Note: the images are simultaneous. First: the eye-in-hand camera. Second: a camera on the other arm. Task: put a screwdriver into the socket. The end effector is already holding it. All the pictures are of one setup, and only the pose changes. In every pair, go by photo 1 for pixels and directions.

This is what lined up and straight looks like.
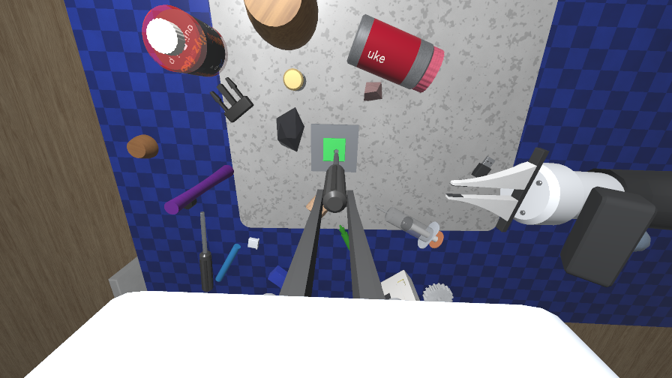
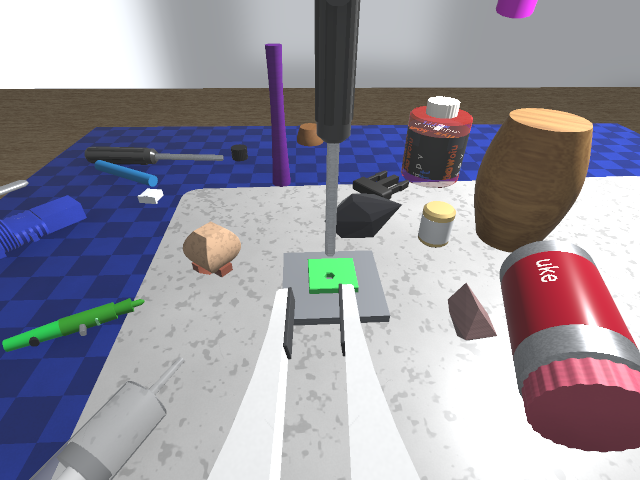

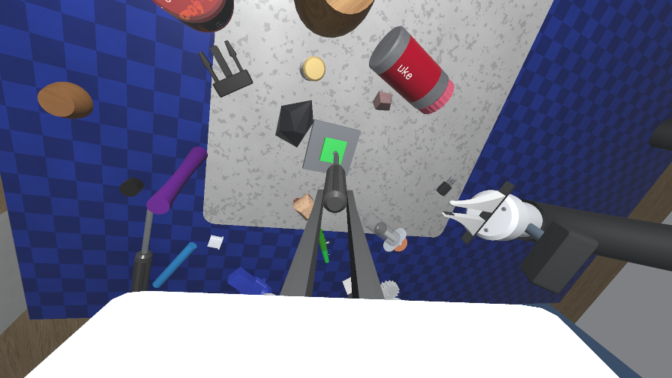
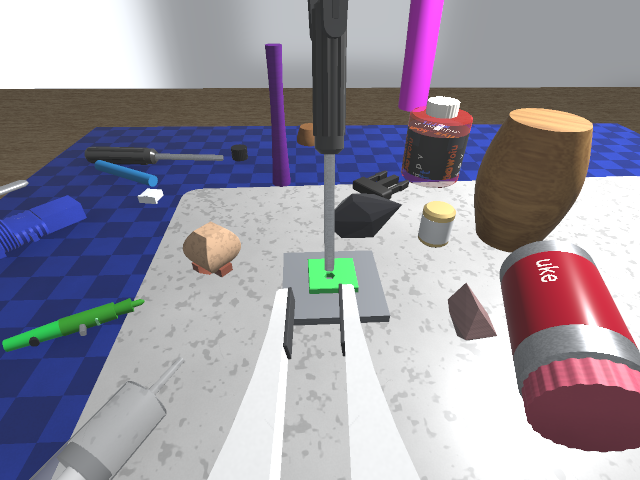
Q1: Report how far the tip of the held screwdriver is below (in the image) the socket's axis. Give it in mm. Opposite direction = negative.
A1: 0.1
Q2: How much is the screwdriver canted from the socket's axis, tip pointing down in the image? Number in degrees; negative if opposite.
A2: 5
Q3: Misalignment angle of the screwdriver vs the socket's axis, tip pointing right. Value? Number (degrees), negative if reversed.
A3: 16
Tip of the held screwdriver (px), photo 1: (336, 154)
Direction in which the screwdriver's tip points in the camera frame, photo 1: [0.02, -0.34, 0.94]
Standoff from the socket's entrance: 4.8 mm

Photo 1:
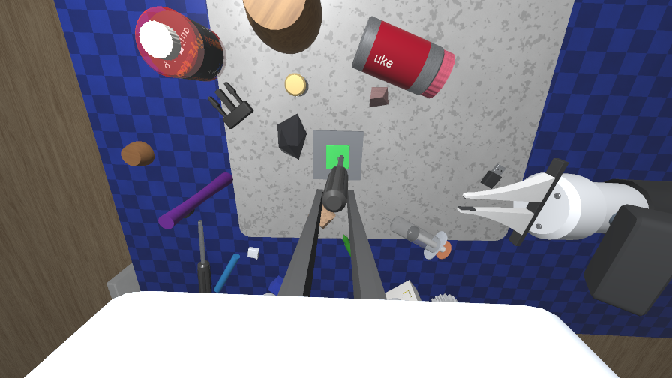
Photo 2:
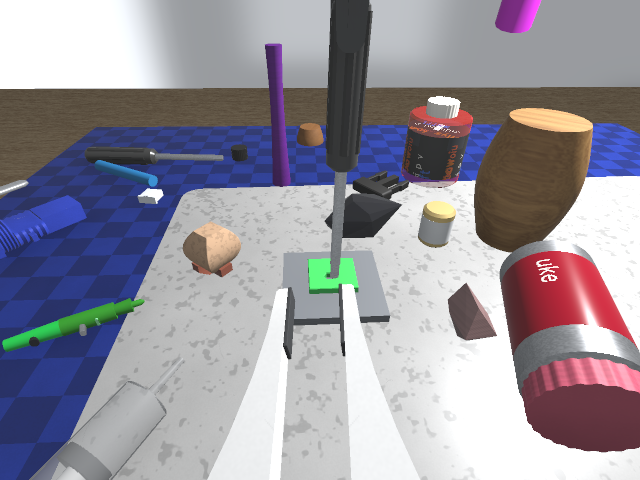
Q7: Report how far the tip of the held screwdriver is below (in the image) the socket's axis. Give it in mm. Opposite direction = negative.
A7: -3.1
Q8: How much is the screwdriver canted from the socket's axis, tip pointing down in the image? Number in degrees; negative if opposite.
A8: 1
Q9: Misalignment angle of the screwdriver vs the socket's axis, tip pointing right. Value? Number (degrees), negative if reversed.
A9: 3
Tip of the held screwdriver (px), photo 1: (341, 157)
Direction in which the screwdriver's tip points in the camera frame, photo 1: [0.07, -0.31, 0.95]
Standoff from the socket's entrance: 1.3 mm
